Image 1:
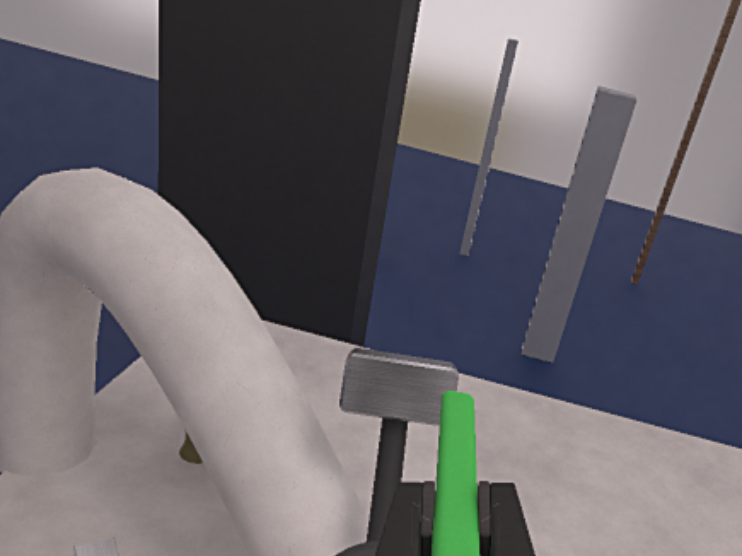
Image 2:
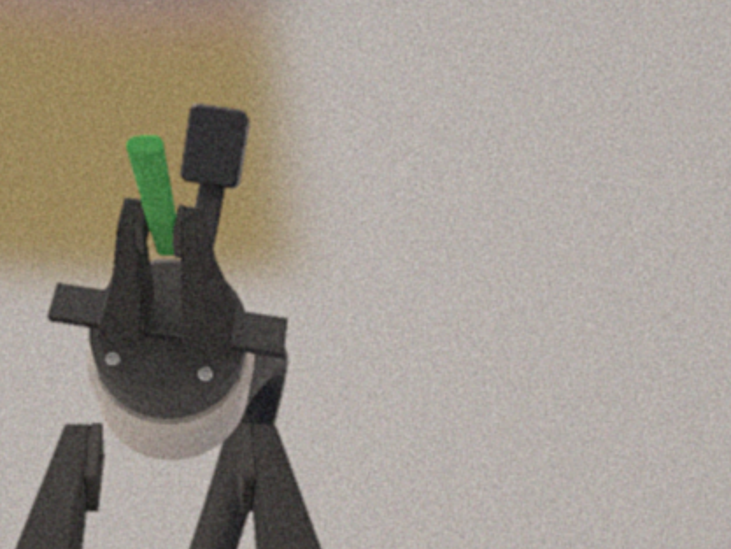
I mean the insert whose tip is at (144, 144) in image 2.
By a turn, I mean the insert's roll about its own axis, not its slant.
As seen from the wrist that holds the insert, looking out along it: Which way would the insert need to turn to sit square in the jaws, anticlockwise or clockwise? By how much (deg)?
anticlockwise, 11 degrees
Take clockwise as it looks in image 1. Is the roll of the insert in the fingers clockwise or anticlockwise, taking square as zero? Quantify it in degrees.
clockwise, 11 degrees
